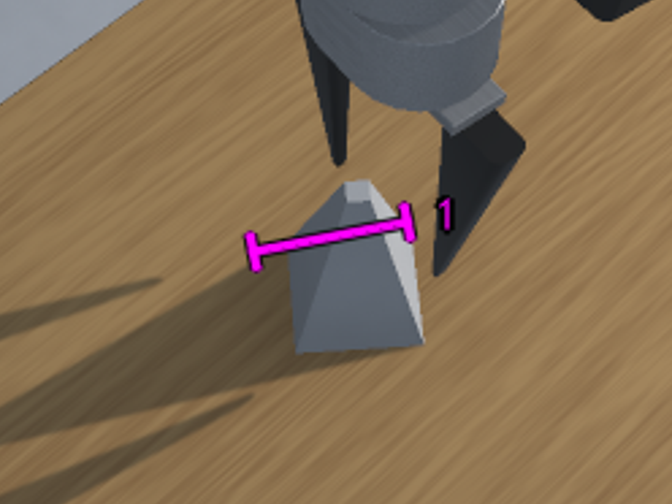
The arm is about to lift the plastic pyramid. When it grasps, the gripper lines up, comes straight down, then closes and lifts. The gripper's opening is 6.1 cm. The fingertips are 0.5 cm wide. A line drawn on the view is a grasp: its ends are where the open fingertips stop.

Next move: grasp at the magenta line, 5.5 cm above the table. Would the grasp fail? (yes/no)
no
